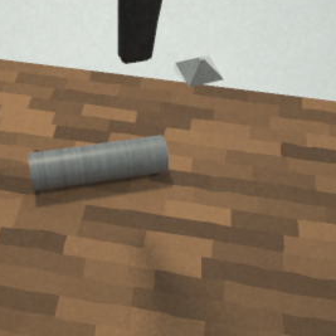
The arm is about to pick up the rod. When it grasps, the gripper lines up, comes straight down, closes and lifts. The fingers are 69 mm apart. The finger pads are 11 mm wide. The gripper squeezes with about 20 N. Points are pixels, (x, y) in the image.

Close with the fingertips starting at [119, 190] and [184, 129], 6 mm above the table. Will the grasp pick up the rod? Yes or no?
No
